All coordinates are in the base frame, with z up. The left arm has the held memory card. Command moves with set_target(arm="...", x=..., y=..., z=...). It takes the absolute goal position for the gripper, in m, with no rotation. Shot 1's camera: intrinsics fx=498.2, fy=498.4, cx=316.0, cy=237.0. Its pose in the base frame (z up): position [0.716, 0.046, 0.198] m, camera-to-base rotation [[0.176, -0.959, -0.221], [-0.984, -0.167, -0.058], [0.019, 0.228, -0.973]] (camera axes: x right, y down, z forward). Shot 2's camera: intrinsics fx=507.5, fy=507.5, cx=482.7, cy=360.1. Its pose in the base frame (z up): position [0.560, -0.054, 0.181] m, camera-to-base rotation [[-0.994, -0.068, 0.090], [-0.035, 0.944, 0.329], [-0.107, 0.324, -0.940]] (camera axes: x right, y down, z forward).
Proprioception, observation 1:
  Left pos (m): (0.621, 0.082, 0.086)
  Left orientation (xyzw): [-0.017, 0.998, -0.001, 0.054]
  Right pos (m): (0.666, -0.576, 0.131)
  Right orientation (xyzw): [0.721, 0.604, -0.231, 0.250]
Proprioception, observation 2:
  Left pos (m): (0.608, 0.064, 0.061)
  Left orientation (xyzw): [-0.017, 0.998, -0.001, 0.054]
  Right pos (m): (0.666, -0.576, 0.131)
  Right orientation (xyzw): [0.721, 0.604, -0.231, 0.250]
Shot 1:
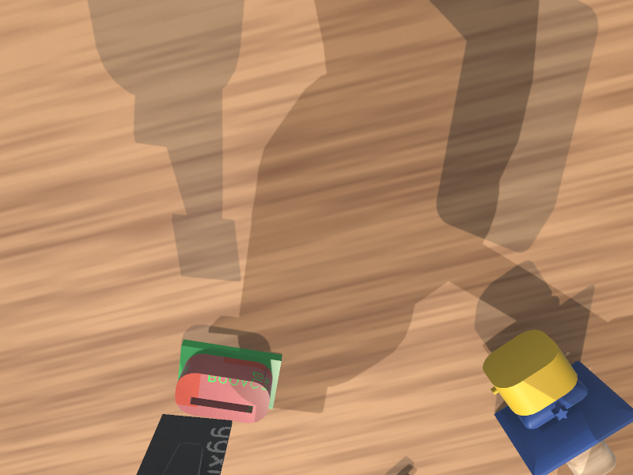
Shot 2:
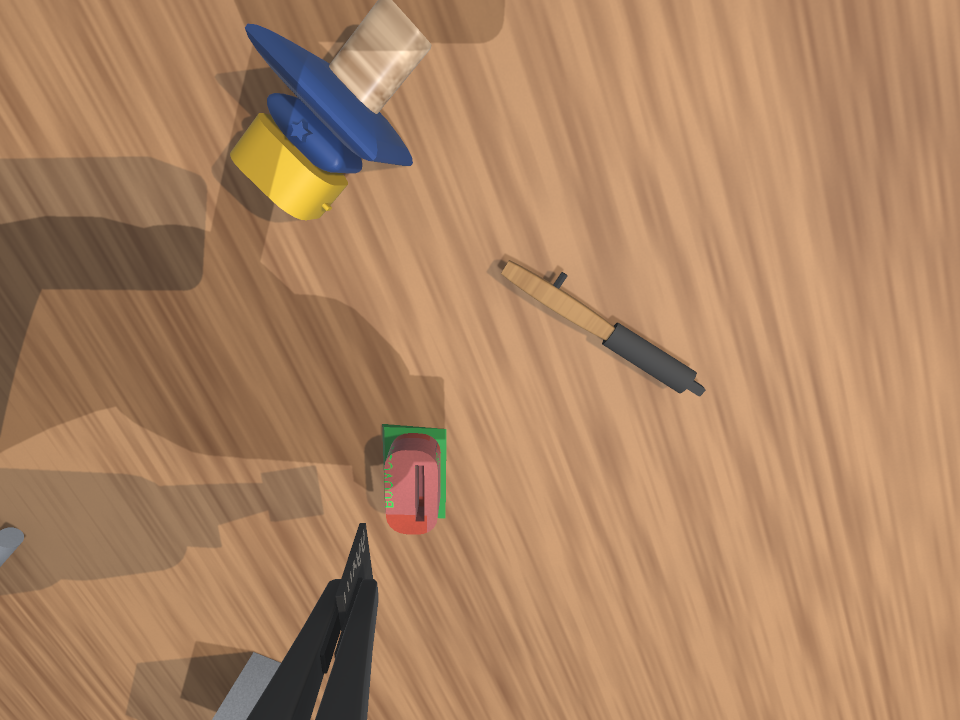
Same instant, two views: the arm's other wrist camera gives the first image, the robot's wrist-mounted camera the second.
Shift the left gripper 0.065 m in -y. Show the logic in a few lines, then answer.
Now at (0.608, 0.064, 0.061)
Move by (0.000, -0.065, 0.000)
x: 0.608 + 0.000 = 0.608
y: 0.064 - 0.065 = -0.001
z: 0.061 + 0.000 = 0.061
So: set_target(arm="left", x=0.608, y=-0.001, z=0.061)
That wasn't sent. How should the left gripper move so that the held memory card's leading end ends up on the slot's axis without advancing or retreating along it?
set_target(arm="left", x=0.593, y=0.059, z=0.059)
